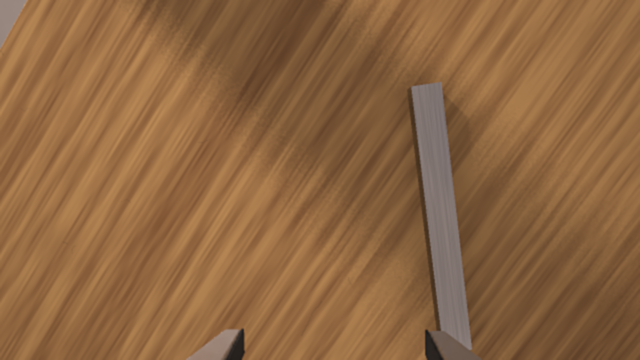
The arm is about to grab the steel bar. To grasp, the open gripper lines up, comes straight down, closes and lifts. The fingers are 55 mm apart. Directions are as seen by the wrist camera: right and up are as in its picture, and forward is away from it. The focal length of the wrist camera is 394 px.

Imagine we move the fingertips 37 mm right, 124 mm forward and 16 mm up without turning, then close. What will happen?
A finger hits the steel bar on the way in.

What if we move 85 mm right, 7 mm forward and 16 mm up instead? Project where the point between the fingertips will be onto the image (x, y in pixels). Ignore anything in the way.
[595, 283]
